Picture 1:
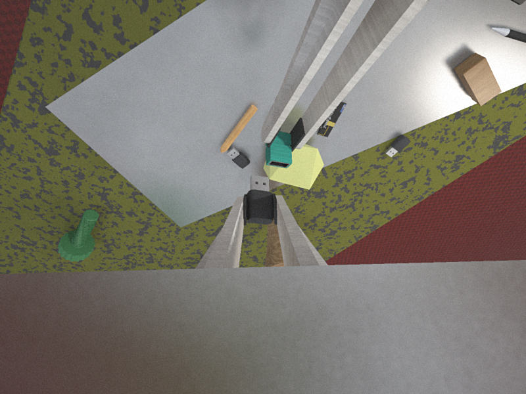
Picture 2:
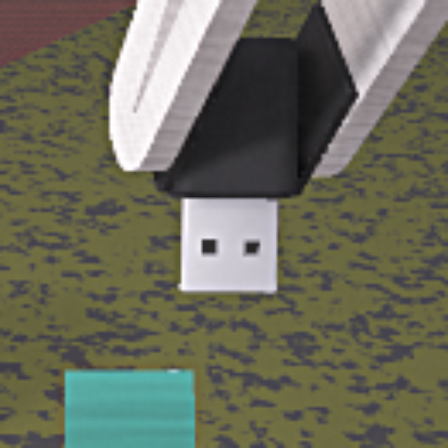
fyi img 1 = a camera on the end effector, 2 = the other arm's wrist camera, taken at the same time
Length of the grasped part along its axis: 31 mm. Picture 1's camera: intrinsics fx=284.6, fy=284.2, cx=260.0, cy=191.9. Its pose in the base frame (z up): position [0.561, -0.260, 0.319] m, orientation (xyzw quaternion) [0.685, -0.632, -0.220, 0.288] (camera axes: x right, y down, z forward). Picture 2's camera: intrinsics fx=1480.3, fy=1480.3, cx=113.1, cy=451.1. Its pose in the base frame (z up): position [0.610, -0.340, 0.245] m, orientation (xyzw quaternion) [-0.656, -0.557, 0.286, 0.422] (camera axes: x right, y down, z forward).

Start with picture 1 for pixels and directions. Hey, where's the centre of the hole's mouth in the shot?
[279, 164]
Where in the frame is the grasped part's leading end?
[259, 177]
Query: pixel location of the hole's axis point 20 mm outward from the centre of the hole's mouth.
[280, 191]
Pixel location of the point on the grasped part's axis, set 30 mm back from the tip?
[260, 219]
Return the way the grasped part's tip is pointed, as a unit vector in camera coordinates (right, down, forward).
[-0.02, -0.89, 0.46]
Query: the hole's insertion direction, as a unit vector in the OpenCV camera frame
[-0.01, -0.93, 0.36]
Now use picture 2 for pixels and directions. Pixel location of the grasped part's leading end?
[227, 291]
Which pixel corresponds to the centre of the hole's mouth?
[129, 371]
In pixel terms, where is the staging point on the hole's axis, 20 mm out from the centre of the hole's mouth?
[127, 210]
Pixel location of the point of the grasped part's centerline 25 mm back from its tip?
[232, 91]
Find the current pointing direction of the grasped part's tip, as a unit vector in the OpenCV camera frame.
[-0.01, 0.99, 0.16]
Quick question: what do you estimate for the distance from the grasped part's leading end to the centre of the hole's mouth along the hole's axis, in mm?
10 mm
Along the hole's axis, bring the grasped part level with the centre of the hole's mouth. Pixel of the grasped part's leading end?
[228, 370]
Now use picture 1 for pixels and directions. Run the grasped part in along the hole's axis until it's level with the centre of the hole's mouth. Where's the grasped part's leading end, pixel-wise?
[259, 164]
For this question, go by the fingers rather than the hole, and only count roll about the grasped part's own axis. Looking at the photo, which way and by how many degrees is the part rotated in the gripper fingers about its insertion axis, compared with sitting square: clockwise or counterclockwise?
clockwise, 21°
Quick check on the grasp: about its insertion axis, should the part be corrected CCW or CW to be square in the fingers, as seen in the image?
CCW
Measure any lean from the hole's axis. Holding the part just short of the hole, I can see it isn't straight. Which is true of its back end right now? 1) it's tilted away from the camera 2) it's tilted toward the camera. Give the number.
2
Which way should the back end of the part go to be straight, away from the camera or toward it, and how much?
Away from the camera, 6 degrees.
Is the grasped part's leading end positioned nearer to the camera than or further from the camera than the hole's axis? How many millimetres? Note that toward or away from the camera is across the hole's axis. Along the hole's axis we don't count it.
Nearer, 1 mm
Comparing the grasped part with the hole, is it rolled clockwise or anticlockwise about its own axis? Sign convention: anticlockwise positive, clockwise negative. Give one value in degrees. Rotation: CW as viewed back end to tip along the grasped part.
1
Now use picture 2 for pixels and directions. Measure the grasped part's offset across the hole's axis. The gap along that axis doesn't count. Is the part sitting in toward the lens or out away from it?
out
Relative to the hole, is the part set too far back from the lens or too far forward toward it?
Too far back from the lens, 5 mm.
